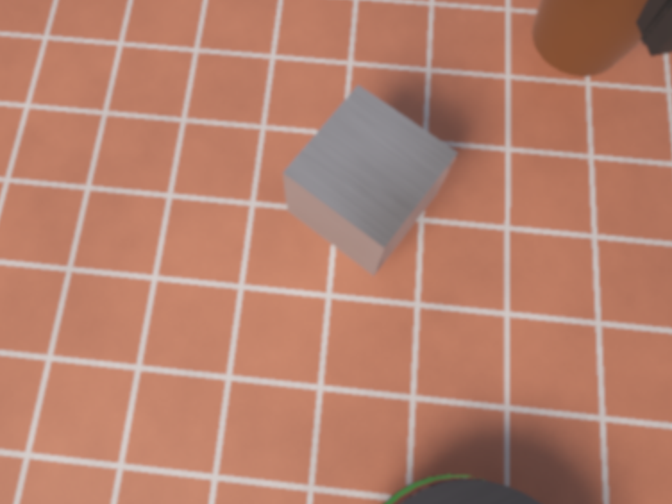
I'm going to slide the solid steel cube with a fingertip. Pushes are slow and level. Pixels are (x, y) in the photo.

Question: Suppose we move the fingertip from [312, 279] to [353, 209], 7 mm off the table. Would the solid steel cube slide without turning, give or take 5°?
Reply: Yes.
